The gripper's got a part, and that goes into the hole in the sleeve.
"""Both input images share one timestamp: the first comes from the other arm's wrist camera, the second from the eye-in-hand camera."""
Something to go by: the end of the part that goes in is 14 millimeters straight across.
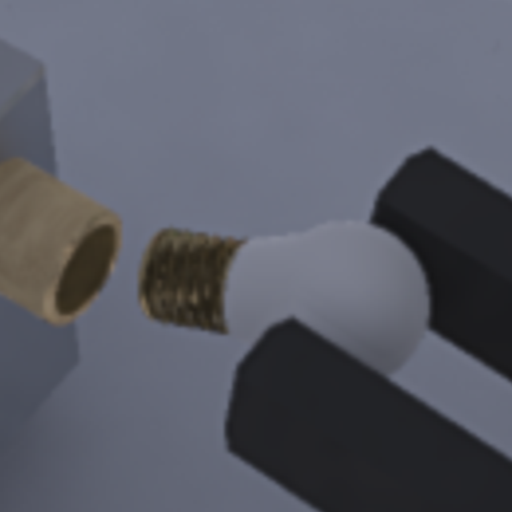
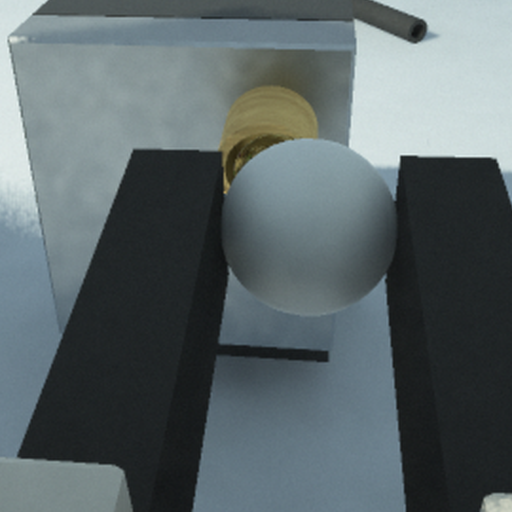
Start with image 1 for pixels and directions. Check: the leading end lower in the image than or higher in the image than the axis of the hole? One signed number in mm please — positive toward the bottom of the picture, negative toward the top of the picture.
-5
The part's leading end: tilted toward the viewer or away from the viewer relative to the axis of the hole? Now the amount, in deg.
7.7° away
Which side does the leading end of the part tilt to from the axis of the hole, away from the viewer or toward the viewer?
Away
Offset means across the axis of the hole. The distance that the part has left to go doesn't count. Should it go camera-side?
No.
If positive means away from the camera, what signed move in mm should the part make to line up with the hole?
+5 mm
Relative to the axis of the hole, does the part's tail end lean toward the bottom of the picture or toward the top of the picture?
Up
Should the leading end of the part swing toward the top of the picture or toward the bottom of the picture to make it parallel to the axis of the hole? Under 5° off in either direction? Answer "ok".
Up
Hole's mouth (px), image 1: (86, 270)
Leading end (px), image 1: (158, 274)
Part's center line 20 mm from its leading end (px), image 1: (285, 296)
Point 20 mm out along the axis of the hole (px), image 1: (196, 335)
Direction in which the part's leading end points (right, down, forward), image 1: [-0.88, -0.22, 0.43]
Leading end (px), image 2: (273, 172)
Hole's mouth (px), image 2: (265, 170)
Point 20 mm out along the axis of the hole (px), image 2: (257, 230)
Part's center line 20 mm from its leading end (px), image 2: (295, 207)
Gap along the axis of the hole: 12 mm
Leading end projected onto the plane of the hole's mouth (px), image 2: (276, 140)
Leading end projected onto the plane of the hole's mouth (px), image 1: (91, 235)
